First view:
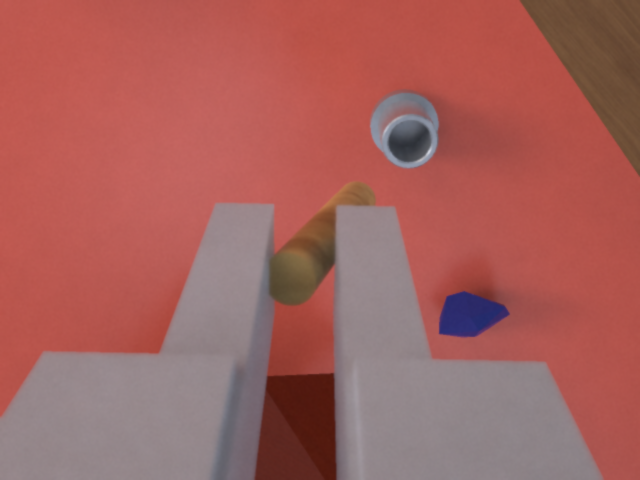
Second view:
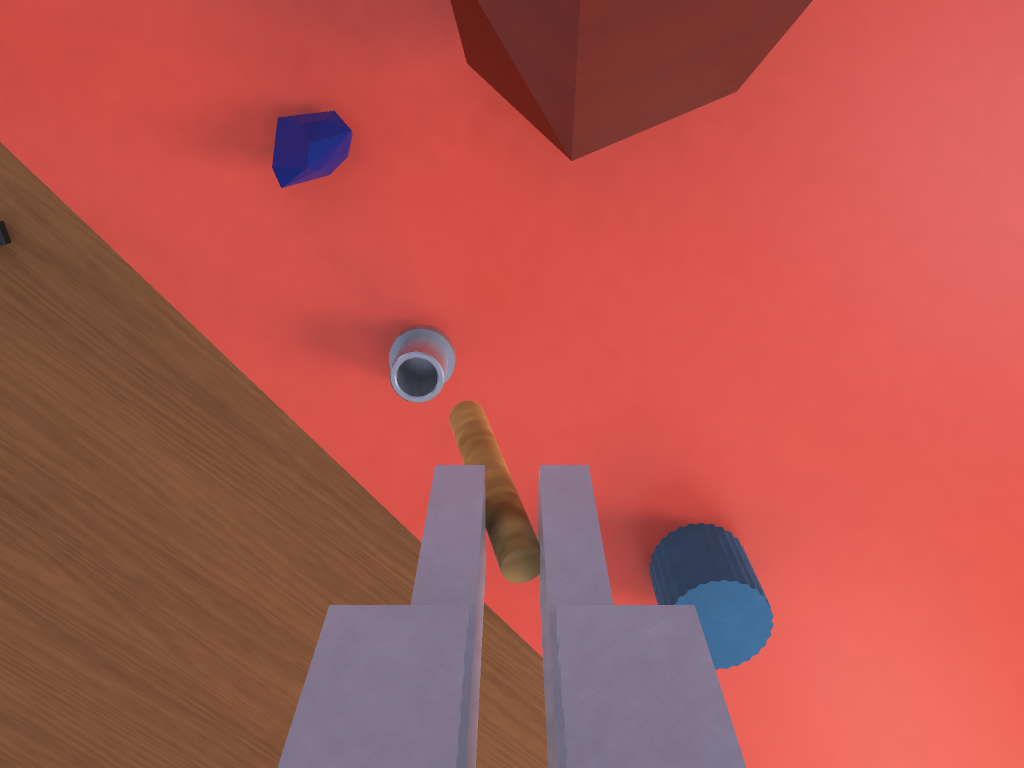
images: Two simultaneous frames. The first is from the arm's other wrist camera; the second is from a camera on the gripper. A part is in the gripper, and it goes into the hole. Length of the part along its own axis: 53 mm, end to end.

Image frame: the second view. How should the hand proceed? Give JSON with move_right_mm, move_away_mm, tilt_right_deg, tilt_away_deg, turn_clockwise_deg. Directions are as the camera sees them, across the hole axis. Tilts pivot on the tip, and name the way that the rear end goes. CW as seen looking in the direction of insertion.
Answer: {"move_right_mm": -14.1, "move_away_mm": 6.1, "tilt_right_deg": -15, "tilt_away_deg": -6, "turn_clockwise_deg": 0}
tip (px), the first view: [356, 200]
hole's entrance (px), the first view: [410, 142]
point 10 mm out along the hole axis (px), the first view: [414, 154]
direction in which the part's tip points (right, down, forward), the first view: [0.24, -0.28, 0.93]
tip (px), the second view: [466, 416]
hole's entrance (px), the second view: [416, 378]
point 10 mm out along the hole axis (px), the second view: [412, 391]
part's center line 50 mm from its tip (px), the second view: [519, 555]
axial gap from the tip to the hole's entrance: 33 mm
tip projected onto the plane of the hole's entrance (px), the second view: [472, 368]
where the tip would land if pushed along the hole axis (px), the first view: [351, 151]
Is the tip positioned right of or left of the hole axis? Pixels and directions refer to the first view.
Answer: left
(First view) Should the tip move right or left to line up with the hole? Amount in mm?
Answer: right, 15 mm
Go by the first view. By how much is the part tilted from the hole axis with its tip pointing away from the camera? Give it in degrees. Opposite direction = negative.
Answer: 12
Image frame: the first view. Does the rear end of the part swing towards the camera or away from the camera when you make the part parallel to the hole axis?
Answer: away
